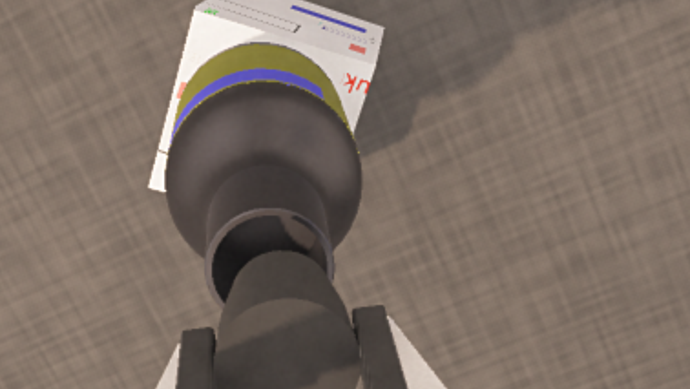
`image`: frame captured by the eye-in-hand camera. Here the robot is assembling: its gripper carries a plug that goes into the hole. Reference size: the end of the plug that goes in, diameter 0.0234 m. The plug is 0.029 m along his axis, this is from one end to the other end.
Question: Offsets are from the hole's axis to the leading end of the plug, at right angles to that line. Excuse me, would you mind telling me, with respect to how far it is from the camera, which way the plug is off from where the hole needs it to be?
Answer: Too near the camera

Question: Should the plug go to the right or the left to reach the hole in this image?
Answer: The left

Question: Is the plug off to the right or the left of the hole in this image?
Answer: The right

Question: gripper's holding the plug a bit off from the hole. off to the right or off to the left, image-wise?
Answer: to the right
